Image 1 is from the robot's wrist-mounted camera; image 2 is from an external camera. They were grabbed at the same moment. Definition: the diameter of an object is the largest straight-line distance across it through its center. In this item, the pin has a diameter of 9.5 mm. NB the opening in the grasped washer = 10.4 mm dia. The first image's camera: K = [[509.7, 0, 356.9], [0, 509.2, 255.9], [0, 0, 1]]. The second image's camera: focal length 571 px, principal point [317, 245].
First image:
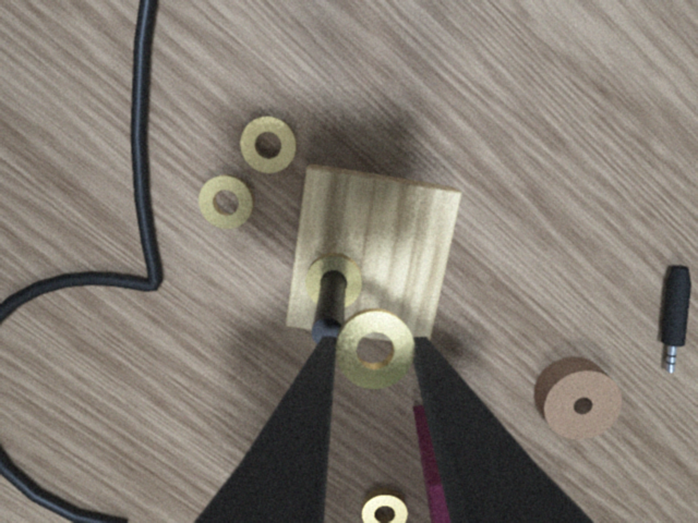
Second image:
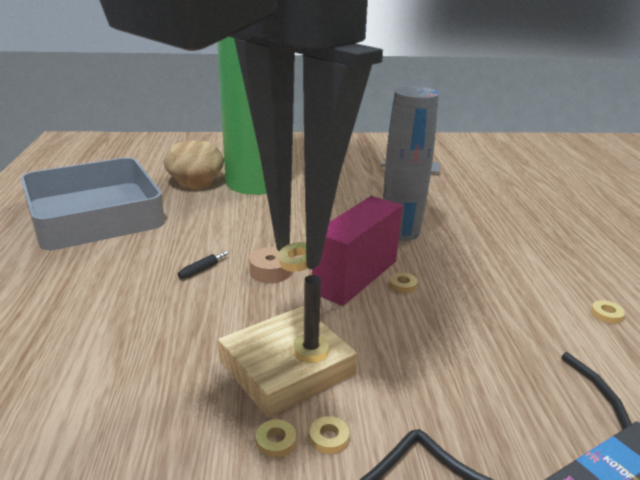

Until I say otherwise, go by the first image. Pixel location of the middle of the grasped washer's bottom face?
[373, 345]

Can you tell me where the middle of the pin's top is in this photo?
[327, 332]

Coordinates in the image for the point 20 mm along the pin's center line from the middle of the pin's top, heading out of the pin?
[323, 364]

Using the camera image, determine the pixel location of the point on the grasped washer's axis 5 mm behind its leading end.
[375, 350]

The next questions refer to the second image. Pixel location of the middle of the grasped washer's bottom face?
[298, 260]

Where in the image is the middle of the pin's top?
[312, 279]

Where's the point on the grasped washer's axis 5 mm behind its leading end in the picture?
[296, 253]

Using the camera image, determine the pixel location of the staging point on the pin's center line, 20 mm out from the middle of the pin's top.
[313, 248]

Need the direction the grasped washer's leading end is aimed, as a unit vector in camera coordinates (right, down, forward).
[0.14, 0.82, 0.56]

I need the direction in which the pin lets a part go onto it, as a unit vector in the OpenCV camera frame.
[-0.03, 0.87, 0.49]

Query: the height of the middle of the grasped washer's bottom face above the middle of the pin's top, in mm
6 mm

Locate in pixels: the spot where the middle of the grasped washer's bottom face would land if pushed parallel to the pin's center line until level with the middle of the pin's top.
[298, 269]

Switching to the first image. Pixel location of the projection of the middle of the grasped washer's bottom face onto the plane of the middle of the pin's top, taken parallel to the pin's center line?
[372, 336]

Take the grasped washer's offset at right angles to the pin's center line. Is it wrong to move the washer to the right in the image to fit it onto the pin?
Yes

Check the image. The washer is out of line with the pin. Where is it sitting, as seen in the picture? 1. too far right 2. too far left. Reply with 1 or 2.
1

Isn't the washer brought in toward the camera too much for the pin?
No

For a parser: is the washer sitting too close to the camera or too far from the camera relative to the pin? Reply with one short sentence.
It is too far from the camera.

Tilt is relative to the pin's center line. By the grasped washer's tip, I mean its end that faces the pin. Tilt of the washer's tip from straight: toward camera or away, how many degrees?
Away, 9.9°

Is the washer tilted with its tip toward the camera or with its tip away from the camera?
It's tilted 9.9° with its tip away from the camera.

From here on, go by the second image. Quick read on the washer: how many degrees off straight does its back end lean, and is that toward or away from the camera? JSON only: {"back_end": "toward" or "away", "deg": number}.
{"back_end": "toward", "deg": 4.6}

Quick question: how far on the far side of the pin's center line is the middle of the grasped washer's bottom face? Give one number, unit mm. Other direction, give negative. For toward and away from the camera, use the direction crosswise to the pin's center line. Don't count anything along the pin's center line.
+10
